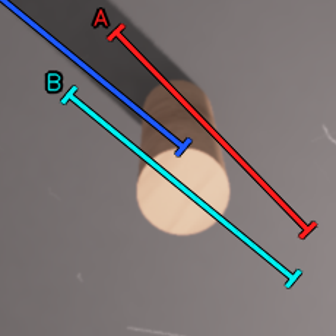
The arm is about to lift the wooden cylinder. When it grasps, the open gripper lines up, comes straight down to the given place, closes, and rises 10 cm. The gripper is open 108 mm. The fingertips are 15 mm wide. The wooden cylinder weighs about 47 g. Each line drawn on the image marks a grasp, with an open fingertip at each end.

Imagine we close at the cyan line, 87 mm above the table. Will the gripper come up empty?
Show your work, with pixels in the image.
Open fingertips: (69, 94) and (293, 278)
Way in: clear.
The fingers overlap it by 9 mm from their tips.
Width at the pads: 31 mm
Once gripped, the pads press on it head-on.
Weight: about 47 g
Center of mass: (179, 147), 2 mm horizontally from the middle of where it's gripped
The pads can hold that.
Answer: No
